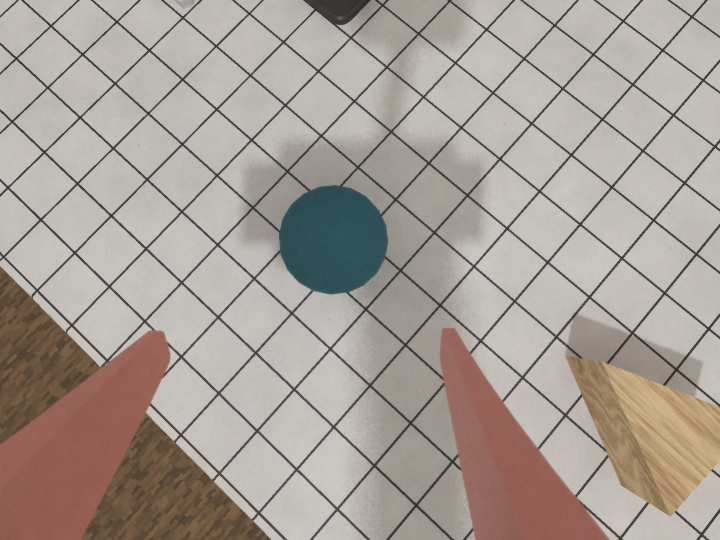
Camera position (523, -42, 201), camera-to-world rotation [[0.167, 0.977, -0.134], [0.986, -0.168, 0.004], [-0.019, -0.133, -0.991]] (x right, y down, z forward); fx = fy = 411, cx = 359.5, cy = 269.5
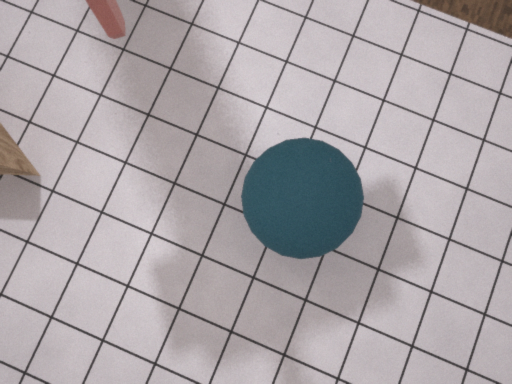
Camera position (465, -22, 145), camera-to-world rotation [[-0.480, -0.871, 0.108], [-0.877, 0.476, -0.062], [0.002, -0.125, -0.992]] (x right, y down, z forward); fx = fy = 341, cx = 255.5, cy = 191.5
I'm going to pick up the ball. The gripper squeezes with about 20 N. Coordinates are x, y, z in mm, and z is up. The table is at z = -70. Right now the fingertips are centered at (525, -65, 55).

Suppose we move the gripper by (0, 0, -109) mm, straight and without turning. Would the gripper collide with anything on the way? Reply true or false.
false

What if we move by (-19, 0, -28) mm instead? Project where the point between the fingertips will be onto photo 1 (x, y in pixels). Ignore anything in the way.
(306, 295)

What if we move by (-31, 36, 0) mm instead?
(388, 240)

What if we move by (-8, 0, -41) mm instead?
(314, 320)

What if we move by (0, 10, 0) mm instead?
(331, 337)

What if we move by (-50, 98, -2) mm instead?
(543, 163)

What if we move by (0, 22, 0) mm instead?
(365, 331)

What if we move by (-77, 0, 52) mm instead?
(225, 44)
